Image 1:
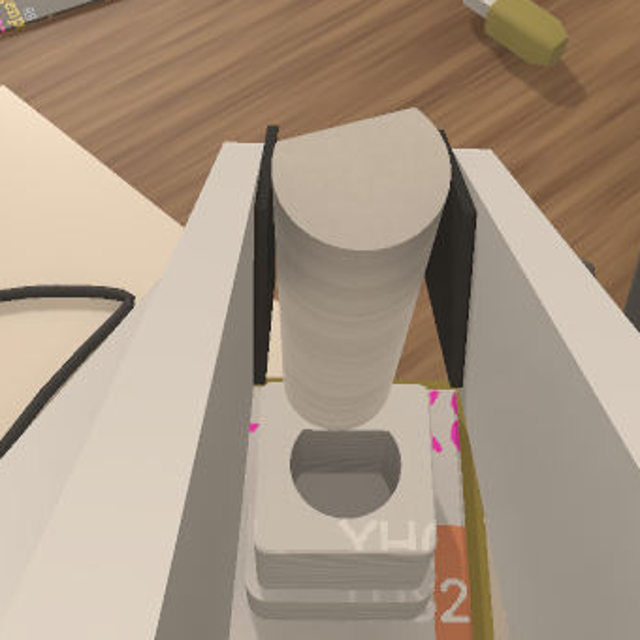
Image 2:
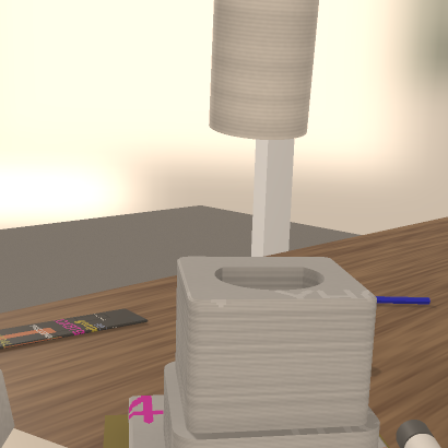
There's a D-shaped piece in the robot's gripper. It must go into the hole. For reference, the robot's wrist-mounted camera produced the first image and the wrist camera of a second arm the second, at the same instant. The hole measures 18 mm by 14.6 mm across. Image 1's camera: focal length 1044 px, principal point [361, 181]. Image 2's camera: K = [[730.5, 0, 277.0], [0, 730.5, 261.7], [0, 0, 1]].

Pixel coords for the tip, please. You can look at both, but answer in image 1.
[337, 376]
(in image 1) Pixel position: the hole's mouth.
[345, 463]
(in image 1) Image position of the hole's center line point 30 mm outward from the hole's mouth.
[355, 381]
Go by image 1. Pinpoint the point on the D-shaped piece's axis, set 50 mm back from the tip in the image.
[353, 241]
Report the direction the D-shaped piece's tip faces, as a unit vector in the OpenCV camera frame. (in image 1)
[-0.05, 0.44, 0.90]
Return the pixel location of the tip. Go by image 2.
[258, 127]
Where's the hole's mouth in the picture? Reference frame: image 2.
[269, 275]
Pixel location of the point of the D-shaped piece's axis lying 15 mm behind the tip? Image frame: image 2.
[264, 30]
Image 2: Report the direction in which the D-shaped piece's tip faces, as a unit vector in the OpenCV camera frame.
[-0.08, 0.92, 0.39]
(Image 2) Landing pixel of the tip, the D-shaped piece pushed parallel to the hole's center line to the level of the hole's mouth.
[252, 269]
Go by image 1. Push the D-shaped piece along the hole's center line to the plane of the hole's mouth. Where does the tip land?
[332, 439]
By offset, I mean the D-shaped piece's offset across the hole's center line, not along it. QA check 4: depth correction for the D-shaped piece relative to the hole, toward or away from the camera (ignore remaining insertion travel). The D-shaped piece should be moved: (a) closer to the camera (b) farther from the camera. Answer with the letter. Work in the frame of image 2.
a
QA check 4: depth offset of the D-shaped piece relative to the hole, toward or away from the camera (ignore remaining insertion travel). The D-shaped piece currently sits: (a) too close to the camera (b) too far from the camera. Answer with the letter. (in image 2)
b
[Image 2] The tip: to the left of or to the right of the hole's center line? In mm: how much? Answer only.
left, 2.9 mm
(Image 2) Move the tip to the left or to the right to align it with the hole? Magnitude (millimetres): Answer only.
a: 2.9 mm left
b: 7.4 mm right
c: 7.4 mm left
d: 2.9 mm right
d
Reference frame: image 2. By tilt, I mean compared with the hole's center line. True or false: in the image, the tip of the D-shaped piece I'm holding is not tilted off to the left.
False
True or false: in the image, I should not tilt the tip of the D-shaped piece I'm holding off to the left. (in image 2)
True
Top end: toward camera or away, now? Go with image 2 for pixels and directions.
toward
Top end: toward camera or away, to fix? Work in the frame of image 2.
away
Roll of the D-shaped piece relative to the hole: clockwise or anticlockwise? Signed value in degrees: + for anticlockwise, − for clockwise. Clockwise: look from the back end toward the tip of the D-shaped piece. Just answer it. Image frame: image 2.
17
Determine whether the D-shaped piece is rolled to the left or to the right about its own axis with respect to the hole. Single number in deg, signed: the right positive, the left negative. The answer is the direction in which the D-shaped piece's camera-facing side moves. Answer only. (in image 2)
17
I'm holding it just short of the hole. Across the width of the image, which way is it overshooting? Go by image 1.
To the left.
